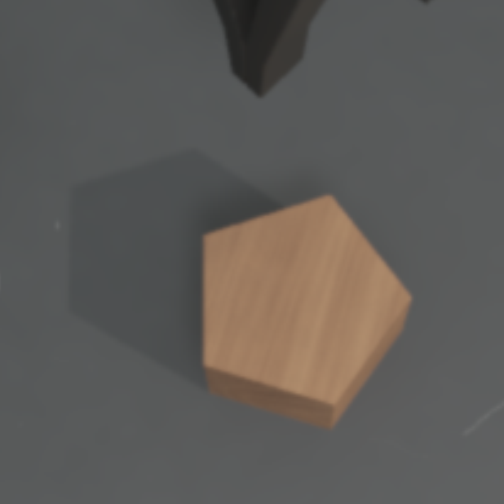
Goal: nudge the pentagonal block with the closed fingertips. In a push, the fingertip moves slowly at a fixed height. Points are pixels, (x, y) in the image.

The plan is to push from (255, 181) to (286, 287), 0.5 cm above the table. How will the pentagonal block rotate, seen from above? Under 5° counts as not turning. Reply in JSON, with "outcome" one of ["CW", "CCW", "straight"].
{"outcome": "straight"}
